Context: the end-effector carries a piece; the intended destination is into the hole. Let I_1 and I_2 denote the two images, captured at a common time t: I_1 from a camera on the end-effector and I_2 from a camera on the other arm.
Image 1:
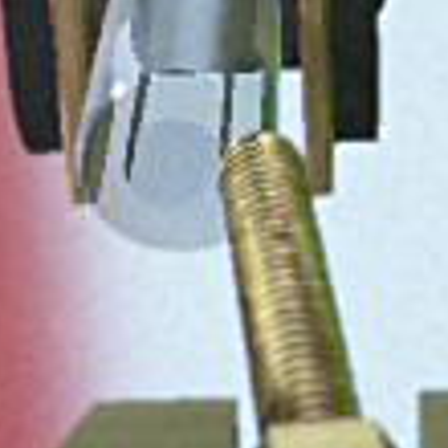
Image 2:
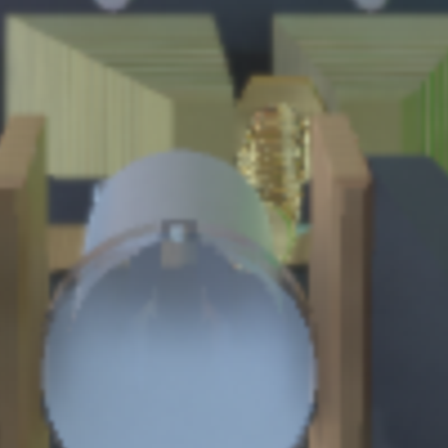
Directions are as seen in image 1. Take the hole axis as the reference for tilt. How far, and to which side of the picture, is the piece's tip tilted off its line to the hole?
6° to the left
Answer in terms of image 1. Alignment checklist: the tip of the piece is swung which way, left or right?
left
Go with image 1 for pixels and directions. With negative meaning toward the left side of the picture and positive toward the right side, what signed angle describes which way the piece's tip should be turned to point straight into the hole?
+6°
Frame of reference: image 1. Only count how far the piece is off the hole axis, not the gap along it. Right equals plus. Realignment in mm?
-5 mm
